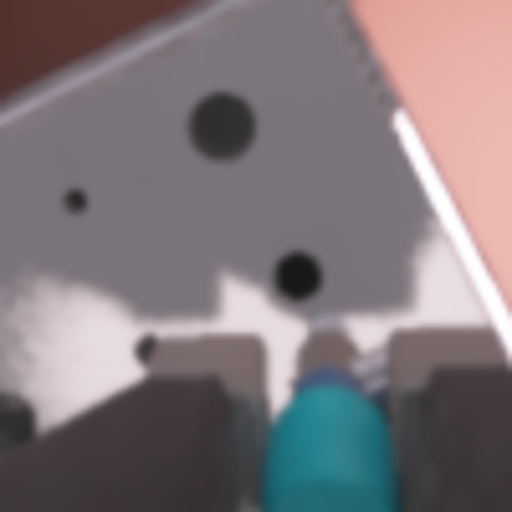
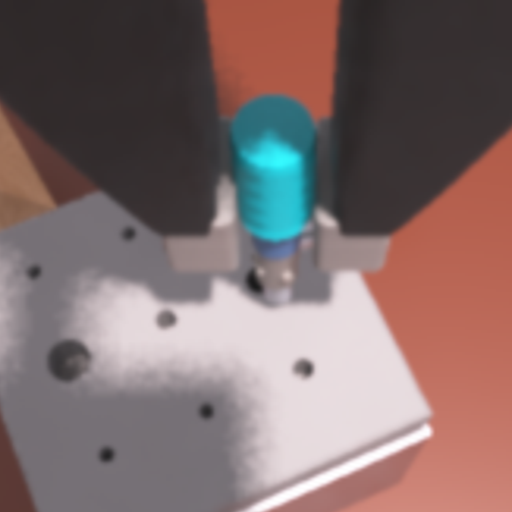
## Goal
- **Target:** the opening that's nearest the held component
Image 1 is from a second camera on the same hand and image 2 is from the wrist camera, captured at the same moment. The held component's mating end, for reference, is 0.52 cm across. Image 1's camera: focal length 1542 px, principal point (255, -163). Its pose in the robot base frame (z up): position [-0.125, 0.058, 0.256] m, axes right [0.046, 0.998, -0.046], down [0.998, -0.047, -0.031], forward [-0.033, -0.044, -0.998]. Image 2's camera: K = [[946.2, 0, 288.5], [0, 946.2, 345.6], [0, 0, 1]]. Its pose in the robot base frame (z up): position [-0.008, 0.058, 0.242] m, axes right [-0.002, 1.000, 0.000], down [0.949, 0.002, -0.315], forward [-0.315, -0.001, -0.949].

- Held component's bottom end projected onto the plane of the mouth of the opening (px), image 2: (278, 305)
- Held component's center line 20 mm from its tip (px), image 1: (329, 395)
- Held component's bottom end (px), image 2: (278, 291)
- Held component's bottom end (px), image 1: (329, 337)
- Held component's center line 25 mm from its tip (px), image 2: (276, 233)
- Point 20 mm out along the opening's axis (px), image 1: (294, 324)
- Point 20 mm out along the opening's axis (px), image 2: (257, 236)
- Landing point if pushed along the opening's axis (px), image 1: (329, 319)

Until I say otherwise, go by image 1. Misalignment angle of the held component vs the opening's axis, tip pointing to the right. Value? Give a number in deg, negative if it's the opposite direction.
0.0

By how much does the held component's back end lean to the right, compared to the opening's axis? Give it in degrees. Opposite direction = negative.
0.0
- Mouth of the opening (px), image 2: (260, 279)

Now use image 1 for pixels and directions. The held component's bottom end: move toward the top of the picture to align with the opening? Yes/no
Yes
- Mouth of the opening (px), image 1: (298, 276)

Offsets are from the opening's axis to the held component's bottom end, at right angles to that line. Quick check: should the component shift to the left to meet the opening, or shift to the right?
It should shift to the left.

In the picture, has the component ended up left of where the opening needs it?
No
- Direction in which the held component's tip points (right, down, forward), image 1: [0.05, 0.03, 1.00]
